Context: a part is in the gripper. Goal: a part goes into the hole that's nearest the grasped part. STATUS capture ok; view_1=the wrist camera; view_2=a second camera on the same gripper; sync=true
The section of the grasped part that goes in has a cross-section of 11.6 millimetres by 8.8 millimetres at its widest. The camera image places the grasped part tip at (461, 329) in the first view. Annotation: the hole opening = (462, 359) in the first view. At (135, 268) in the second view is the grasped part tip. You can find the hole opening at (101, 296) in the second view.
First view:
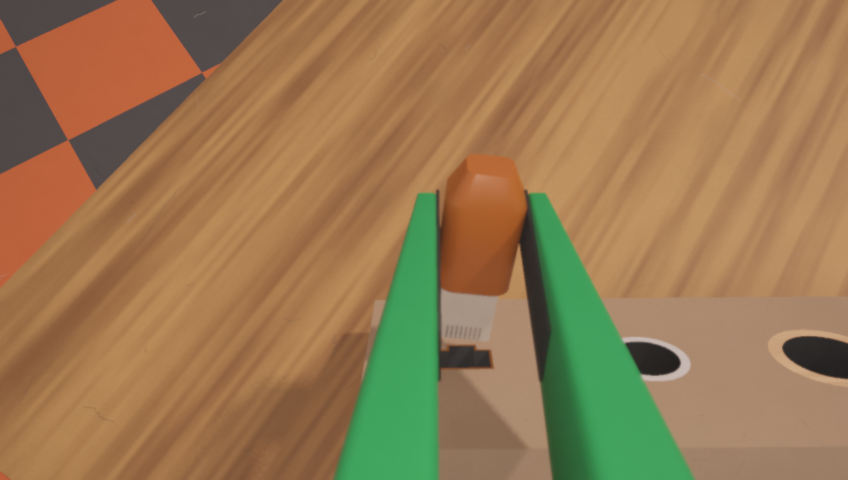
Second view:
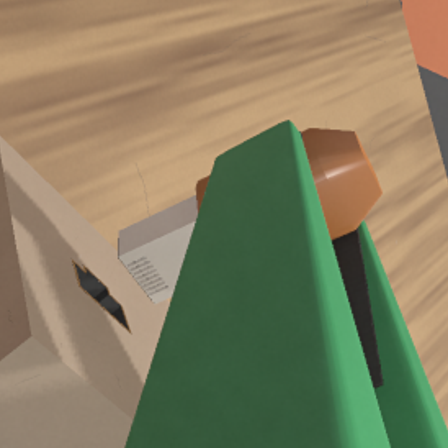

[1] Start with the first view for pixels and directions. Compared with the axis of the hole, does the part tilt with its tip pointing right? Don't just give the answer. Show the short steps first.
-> Tip at (461, 329)
30 mm back along its center line: (482, 215)
If it were straight, that would be at (462, 198)
The difference has a component of 19.7 px right
At about 5.03 px/mm, that's 19.7 / 5.03 = 3.9 mm
Its rear end leans asin(3.9 / 30) = 7° that way, so its tip points left
So: No

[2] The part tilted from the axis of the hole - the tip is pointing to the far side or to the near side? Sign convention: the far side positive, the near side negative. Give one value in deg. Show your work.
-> If it were straight, the part would be seen about 62° from end-on
It's seen about 49° from end-on
Its rear end leans 62 - 49 = 13° to the near side, so its tip points to the far side
So: 13

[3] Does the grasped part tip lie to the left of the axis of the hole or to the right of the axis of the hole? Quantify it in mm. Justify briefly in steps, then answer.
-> Tip at (461, 329), hole at (462, 359)
Gap along the axis ≈ 7.4 mm
Pushed straight in, it lands at (461, 359)
Its miss has a component of 1.1 px left
Scale that way ≈ 4.5 px/mm
Offset = 1.1 / 4.5 = 0.2 mm
So: 0.2 mm left

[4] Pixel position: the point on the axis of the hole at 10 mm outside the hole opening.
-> (462, 319)

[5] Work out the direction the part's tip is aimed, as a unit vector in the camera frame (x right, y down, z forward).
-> [-0.11, 0.81, 0.57]

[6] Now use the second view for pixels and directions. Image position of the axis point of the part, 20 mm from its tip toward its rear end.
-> (245, 218)

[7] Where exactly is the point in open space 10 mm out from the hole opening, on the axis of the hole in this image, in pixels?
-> (149, 259)

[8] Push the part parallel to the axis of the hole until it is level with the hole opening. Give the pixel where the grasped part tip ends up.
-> (100, 296)
